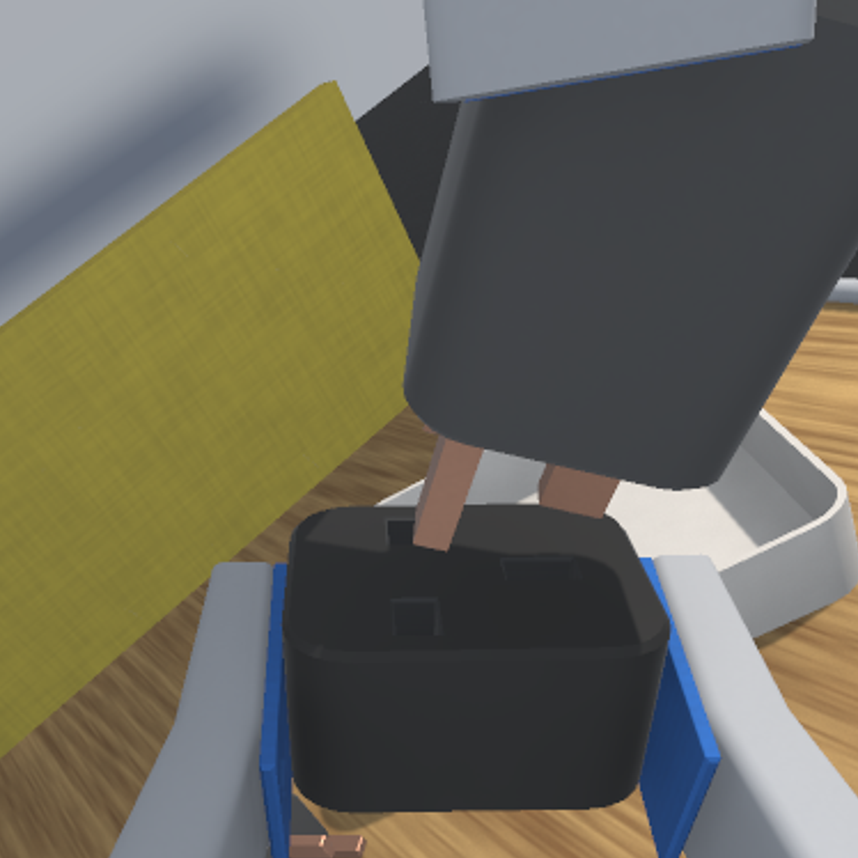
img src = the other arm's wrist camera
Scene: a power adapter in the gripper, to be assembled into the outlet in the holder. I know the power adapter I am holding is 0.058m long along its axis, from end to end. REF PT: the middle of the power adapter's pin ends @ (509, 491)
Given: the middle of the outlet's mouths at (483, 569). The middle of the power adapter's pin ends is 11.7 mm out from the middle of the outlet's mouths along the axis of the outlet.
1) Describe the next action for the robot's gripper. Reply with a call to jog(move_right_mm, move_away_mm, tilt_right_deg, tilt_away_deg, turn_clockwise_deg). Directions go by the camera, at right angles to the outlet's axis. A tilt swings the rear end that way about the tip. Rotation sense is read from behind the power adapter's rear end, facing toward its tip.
jog(-2.5, 0.7, -14, 11, -5)
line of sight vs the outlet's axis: 60°
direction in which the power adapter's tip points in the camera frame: [-0.19, 0.65, 0.74]
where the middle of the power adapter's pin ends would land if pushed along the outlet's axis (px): (502, 573)
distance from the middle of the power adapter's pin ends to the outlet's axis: 0.3 cm
